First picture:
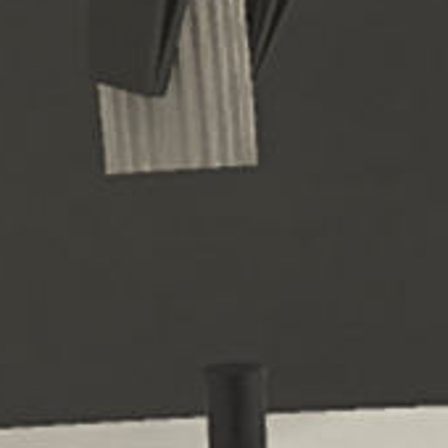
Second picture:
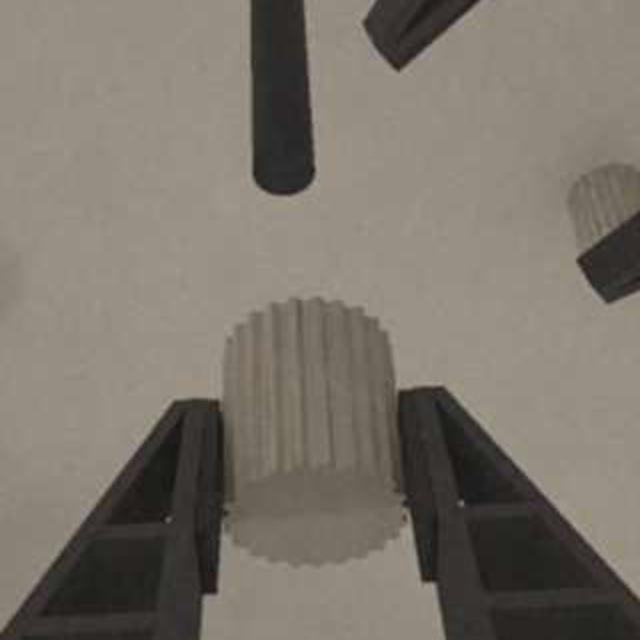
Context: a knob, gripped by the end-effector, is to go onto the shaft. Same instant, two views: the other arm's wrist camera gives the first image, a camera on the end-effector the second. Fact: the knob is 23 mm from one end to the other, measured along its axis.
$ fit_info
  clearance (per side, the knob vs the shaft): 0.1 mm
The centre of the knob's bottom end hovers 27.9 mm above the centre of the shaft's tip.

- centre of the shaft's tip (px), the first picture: (234, 368)
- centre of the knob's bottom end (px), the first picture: (182, 168)
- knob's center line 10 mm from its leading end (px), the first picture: (176, 95)
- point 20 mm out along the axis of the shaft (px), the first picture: (225, 224)
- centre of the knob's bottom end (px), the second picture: (307, 354)
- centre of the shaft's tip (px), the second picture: (283, 171)
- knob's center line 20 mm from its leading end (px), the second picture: (314, 492)
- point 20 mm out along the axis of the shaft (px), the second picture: (288, 279)
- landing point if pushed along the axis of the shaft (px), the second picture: (299, 199)
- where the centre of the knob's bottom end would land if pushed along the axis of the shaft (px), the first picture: (196, 369)
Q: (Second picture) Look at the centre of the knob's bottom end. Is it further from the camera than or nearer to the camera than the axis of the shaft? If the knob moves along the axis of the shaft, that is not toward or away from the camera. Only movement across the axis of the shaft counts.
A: further
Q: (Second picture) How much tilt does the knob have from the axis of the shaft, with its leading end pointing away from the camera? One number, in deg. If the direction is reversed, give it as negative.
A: 0.0
